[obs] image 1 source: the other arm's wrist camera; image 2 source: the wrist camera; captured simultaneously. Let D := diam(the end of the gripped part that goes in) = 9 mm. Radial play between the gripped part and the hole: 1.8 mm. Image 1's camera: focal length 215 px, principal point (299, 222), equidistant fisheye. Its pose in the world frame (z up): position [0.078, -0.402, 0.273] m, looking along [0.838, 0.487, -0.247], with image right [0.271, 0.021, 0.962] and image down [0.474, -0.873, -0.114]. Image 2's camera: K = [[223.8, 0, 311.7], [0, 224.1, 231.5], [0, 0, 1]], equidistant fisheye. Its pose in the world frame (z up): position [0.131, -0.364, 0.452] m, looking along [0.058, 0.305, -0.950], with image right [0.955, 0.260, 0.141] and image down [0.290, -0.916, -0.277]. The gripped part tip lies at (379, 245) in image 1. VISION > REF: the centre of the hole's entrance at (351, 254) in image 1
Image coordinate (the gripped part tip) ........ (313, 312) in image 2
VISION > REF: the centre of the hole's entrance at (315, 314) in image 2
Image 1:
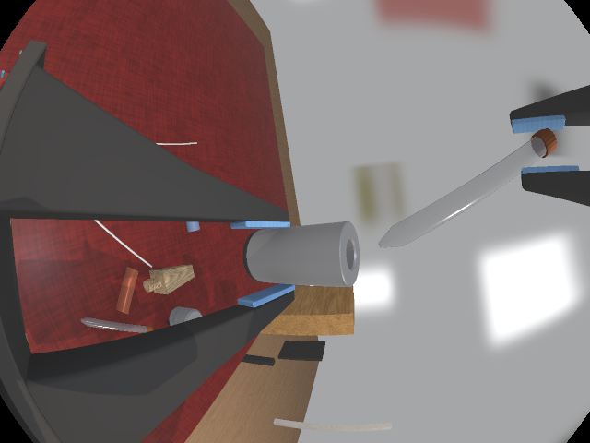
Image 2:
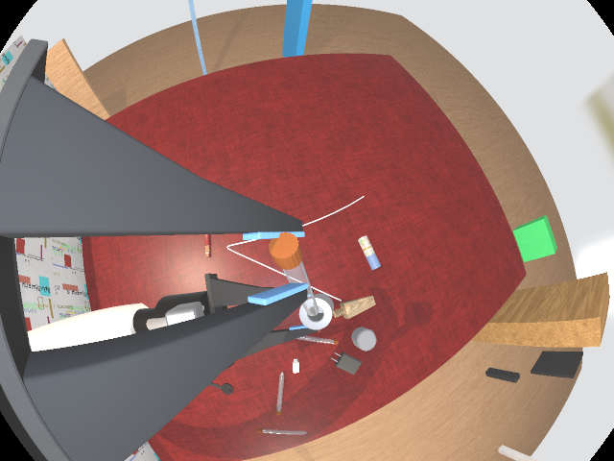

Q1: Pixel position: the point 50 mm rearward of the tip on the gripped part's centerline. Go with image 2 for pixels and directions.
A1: (303, 291)
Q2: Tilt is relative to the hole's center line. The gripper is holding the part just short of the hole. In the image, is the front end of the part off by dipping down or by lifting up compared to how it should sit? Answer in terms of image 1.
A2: down
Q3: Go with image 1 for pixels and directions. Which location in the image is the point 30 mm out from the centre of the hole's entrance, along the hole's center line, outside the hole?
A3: (425, 249)
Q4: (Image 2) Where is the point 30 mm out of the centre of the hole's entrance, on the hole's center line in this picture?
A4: (310, 321)
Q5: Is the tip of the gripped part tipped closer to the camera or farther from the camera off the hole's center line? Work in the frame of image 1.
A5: closer
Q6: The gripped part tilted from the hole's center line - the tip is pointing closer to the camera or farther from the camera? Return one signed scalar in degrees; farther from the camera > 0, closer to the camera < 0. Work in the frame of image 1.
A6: -2
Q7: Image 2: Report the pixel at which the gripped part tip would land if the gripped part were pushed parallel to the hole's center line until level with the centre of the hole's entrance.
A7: (315, 310)
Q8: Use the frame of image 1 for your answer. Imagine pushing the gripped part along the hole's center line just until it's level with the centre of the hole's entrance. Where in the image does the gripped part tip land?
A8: (351, 247)
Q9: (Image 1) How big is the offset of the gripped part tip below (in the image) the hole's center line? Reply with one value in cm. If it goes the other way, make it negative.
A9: -0.29
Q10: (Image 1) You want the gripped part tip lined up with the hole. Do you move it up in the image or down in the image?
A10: down
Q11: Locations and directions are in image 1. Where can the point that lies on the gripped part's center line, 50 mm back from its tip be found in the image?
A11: (483, 185)
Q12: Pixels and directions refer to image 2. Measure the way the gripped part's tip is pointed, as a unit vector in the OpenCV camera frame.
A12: [0.12, 0.57, 0.82]
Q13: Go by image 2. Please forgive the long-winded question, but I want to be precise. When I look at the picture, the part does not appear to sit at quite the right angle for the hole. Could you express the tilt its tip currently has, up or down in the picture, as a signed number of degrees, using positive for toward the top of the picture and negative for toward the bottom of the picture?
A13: -23°
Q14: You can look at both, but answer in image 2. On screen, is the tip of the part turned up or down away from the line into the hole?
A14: down
